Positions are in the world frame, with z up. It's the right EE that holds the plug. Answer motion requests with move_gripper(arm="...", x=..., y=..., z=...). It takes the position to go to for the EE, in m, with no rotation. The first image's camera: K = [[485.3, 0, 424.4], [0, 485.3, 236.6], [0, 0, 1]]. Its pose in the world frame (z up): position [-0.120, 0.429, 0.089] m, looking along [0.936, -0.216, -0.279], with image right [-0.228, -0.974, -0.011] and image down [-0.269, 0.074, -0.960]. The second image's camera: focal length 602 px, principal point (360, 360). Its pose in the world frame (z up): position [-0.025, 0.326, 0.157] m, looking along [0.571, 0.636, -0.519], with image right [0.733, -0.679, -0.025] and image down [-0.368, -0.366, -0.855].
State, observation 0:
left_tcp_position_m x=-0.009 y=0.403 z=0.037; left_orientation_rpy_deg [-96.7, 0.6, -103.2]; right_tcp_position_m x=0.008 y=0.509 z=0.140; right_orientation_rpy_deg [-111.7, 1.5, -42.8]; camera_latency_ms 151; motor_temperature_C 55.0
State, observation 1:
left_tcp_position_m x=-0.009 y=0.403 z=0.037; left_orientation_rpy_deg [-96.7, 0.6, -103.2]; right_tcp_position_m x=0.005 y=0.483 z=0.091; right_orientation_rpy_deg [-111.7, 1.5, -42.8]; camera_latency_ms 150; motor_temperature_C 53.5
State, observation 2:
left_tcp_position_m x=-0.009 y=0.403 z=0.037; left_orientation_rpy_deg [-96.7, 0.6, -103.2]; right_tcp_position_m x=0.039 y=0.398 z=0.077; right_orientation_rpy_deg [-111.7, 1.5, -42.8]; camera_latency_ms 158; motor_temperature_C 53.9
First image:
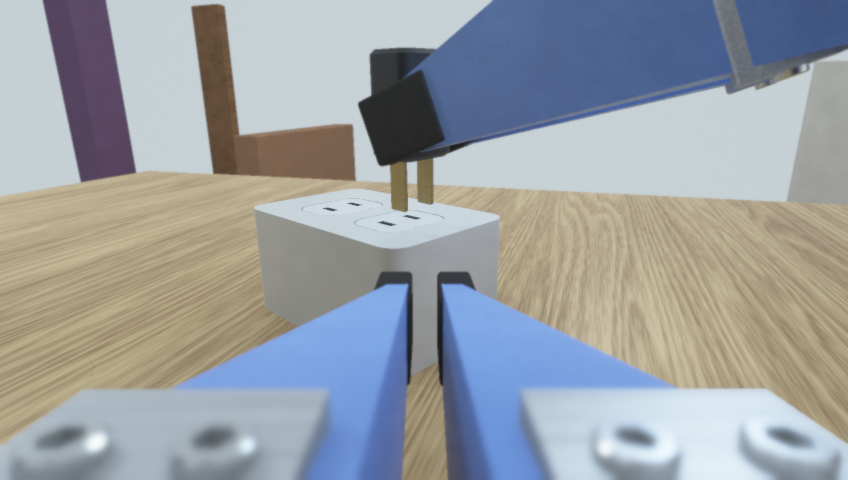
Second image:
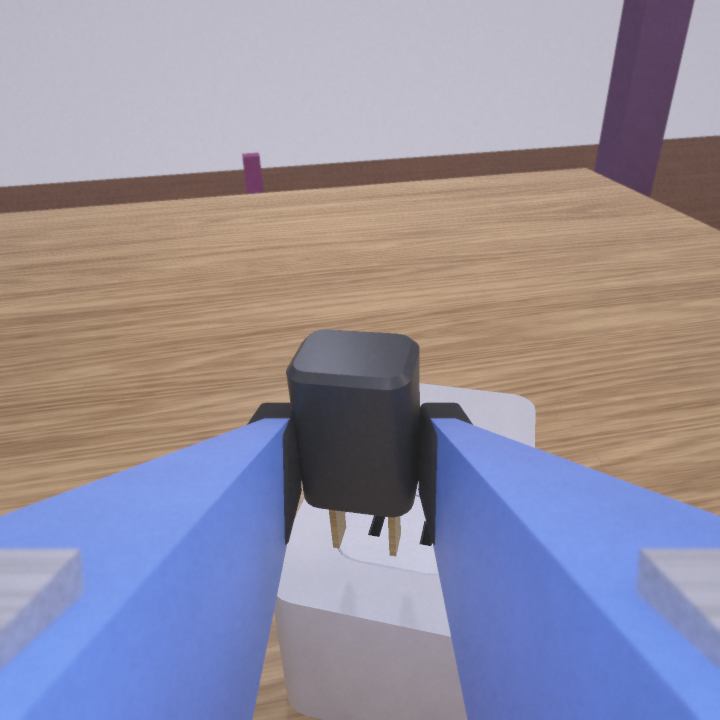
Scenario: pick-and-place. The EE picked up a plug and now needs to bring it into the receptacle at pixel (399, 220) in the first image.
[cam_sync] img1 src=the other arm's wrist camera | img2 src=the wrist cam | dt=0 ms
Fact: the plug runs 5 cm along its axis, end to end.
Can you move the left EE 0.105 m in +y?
move_gripper(arm="left", x=-0.009, y=0.508, z=0.037)
